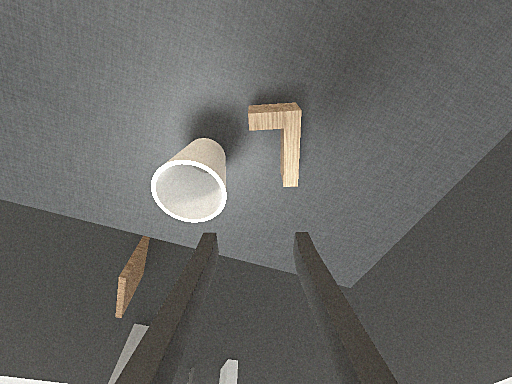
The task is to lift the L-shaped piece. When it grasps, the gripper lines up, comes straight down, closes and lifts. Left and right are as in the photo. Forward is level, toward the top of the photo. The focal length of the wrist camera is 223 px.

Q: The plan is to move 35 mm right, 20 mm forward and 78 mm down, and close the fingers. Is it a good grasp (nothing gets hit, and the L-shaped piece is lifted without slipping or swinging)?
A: No

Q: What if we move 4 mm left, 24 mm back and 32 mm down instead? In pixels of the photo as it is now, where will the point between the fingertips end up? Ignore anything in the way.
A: (250, 235)

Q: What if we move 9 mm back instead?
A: (255, 252)
